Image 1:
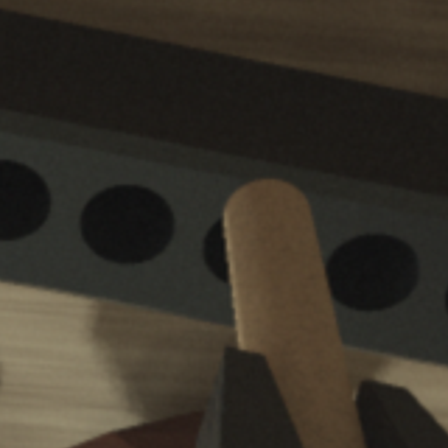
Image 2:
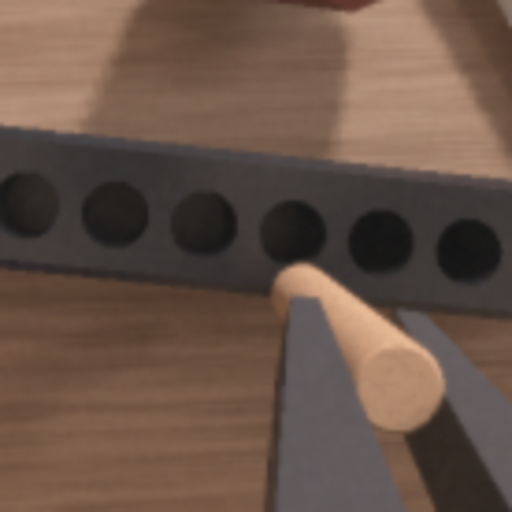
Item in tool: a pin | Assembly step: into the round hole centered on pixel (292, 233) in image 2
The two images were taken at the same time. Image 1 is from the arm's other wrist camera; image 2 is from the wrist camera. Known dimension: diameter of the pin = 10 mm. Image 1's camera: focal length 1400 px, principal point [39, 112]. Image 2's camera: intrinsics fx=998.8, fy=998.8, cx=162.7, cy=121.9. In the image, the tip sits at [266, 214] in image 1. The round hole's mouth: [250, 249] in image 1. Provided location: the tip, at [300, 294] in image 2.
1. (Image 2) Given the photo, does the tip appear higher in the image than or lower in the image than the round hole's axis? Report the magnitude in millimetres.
lower, 9.7 mm

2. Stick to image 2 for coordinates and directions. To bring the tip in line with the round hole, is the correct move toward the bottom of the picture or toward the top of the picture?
up

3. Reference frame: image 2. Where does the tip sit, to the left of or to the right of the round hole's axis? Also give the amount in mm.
right, 0.1 mm

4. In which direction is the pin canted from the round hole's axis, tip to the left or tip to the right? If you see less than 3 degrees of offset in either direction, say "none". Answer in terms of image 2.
none

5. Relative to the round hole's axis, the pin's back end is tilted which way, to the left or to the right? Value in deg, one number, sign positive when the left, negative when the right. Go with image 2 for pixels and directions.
0.0

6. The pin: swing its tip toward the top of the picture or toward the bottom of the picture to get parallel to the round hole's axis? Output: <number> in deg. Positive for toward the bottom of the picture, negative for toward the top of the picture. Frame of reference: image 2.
+2.1
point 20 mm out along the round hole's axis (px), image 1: [263, 349]
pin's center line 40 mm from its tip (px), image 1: [306, 437]
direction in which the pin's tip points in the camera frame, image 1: [0.06, -0.44, 0.90]
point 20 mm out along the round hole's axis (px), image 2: [314, 242]
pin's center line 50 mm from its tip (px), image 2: [375, 366]
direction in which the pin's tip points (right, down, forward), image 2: [-0.04, 0.00, 1.00]
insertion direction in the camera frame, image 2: [-0.04, 0.04, 1.00]
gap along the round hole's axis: 7.2 mm
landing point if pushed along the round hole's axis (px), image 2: [293, 289]
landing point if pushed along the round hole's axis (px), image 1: [261, 182]
